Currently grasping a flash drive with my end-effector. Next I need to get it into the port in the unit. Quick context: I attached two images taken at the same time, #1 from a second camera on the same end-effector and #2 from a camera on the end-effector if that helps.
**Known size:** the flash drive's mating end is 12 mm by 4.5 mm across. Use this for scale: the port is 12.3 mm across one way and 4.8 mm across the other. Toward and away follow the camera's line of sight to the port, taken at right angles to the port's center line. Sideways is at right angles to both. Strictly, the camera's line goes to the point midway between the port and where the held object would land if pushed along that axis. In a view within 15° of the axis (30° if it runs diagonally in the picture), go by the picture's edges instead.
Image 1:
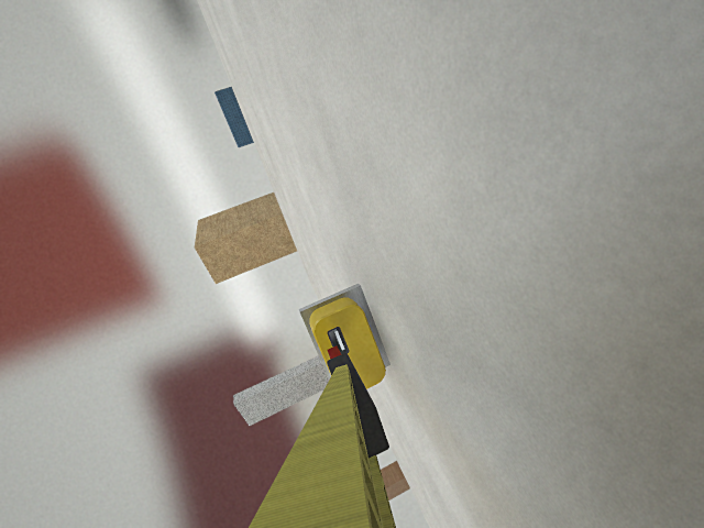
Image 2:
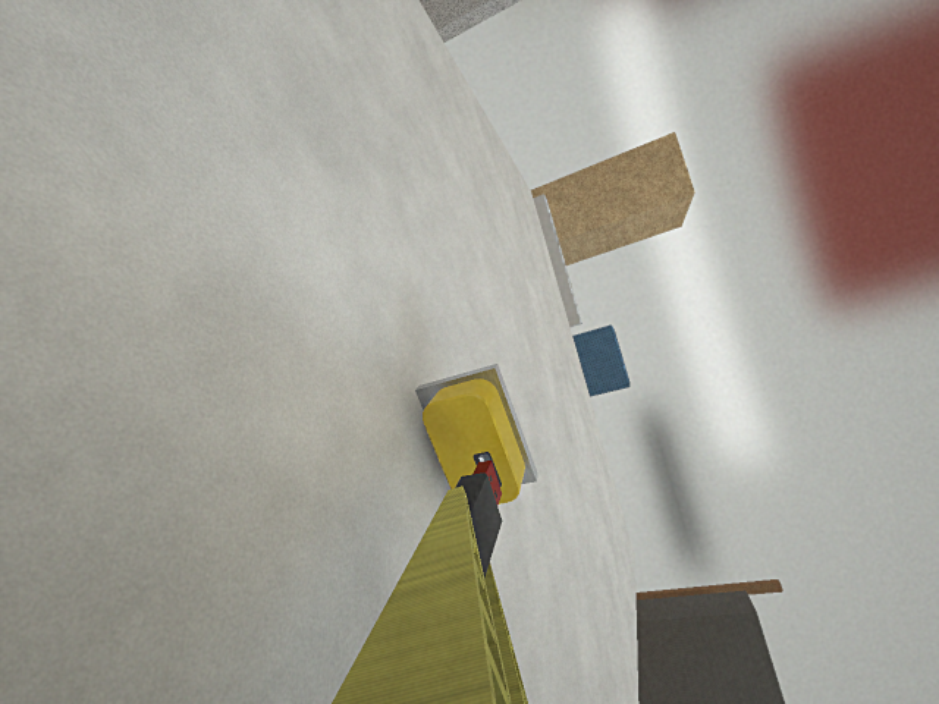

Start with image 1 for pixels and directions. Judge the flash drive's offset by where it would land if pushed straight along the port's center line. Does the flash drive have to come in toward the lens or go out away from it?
in
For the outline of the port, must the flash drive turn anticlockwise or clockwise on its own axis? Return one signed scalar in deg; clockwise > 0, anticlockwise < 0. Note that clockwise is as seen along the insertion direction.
-2.3
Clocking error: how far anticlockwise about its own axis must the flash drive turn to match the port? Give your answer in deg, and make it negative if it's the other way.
2.3
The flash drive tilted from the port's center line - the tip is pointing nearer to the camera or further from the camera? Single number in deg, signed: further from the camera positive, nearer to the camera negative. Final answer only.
-3.2
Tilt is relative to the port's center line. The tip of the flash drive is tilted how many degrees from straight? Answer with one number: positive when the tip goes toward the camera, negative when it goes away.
+3.2°
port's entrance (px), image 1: [338, 342]
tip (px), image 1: [336, 359]
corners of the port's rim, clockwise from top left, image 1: [328, 332], [338, 327], [347, 351], [338, 356]
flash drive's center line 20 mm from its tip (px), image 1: [347, 385]
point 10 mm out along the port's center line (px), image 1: [343, 350]
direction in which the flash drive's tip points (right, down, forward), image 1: [-0.26, -0.20, 0.95]
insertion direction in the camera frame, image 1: [-0.24, -0.15, 0.96]
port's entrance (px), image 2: [487, 470]
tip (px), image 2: [490, 478]
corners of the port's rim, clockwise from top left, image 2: [474, 456], [487, 453], [500, 484], [487, 487]
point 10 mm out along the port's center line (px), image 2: [481, 487]
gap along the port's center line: 10 mm
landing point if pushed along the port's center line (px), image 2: [495, 462]
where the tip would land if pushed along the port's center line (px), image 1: [332, 350]
